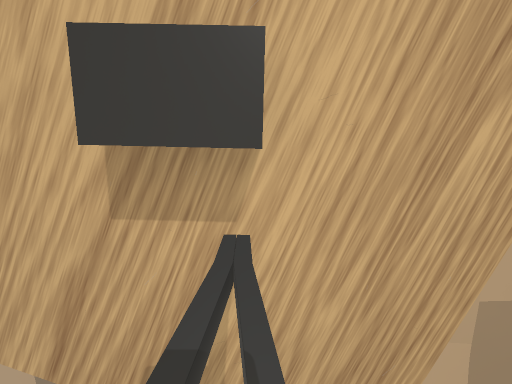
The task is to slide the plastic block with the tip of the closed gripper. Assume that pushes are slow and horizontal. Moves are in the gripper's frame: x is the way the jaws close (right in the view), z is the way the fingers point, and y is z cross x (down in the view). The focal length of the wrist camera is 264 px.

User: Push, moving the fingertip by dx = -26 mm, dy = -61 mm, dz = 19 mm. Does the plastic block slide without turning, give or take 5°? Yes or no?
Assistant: Yes

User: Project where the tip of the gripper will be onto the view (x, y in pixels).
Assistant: [185, 119]

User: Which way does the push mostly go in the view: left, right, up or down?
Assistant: up

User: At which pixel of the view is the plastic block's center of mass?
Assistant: [184, 97]

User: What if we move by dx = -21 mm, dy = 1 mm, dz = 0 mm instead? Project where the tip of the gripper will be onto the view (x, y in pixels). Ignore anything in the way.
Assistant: [197, 245]
